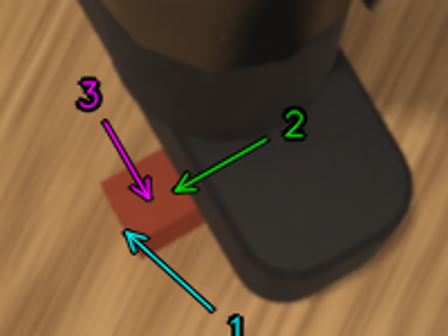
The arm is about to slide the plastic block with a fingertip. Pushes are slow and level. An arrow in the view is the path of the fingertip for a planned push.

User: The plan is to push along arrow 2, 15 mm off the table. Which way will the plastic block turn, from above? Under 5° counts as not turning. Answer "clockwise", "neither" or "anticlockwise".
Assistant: neither
